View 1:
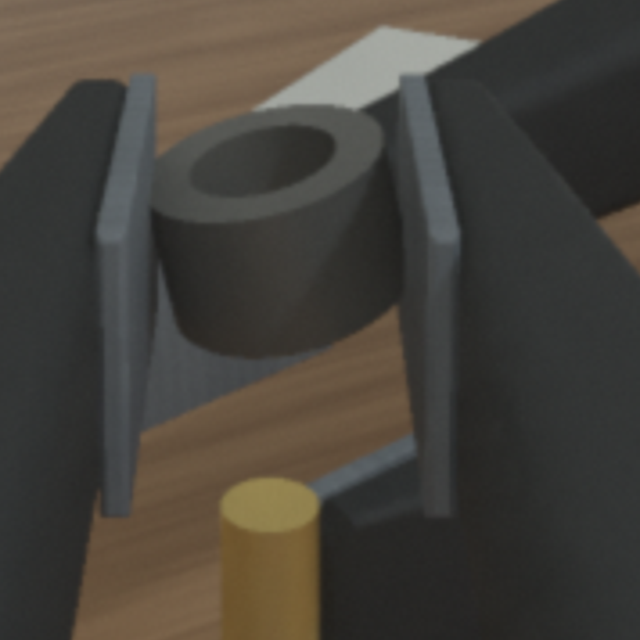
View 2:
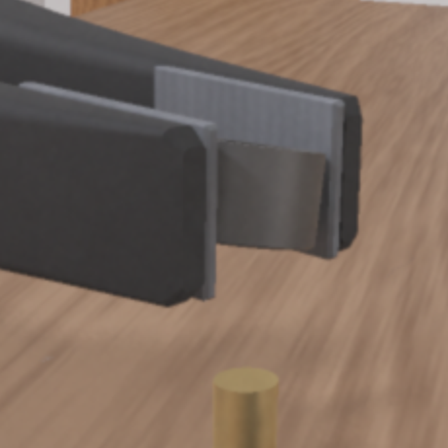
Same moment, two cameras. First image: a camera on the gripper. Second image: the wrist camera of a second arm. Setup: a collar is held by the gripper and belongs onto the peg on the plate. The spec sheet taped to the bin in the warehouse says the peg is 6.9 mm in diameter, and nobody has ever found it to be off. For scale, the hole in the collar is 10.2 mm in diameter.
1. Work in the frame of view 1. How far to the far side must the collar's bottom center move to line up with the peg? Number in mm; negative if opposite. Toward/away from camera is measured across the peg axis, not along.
1
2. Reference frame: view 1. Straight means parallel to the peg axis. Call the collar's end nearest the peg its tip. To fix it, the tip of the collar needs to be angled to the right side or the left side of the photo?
It needs to be angled to the left side.
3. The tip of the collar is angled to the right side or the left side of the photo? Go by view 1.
It is angled to the right side.
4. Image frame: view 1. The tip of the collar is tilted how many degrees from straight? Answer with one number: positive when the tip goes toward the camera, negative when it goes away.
-3.6°
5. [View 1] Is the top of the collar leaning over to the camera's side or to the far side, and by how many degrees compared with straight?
To the camera's side, 3.6 degrees.
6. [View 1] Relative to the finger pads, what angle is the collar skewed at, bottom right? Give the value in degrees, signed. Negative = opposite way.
12.2
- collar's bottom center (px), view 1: [293, 292]
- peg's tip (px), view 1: [269, 504]
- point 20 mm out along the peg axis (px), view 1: [269, 233]
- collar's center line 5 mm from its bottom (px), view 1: [278, 226]
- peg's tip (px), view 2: [246, 379]
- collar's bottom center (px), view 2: [233, 238]
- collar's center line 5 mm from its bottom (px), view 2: [239, 191]
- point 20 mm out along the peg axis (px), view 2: [249, 200]
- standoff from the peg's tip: 16 mm
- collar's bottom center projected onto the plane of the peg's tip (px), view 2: [231, 382]
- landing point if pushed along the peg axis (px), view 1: [293, 509]
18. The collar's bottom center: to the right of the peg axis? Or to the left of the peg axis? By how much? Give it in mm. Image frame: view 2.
left, 2 mm
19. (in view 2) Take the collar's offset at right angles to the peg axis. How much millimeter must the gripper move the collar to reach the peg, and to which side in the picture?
2 mm to the right
